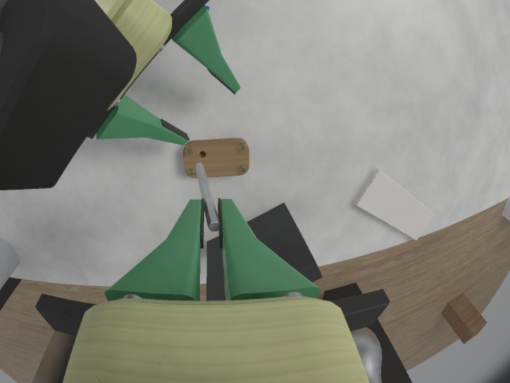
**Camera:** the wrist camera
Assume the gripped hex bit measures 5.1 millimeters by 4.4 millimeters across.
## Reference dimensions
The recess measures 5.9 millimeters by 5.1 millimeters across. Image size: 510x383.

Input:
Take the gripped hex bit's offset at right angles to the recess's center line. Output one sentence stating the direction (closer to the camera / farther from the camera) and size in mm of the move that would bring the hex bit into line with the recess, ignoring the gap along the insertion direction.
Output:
Move it 5 mm farther from the camera.

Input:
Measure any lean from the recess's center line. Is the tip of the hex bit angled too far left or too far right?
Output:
Too far left

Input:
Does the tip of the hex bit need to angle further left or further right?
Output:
Further right

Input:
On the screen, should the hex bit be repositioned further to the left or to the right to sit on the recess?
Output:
It should be repositioned further to the right.

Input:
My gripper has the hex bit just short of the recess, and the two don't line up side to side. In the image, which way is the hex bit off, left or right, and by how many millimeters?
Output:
Left, 1 mm
